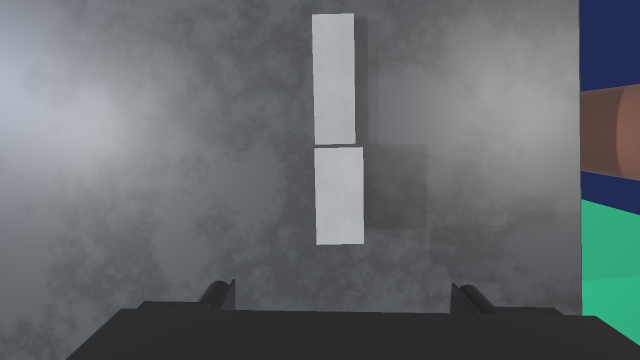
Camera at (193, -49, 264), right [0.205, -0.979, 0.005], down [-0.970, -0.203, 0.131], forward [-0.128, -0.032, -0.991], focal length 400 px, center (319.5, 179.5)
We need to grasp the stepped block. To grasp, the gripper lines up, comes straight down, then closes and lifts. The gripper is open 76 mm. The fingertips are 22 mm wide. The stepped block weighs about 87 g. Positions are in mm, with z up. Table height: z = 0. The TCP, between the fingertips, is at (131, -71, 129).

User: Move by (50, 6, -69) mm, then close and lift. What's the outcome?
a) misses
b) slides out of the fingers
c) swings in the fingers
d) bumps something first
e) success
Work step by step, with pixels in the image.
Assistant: Open fingertips: (269, 153) and (418, 156)
Their height above the table: 60 mm
Way in: clear.
Between the pads: nothing. They close 5 mm short of it.
Answer: a

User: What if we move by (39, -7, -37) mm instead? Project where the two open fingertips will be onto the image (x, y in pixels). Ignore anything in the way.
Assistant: (286, 189) and (460, 193)

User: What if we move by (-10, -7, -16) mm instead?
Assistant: (256, 316) and (447, 319)

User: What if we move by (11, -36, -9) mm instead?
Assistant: (339, 289) and (540, 292)

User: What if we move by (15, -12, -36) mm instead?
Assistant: (284, 246) and (457, 249)
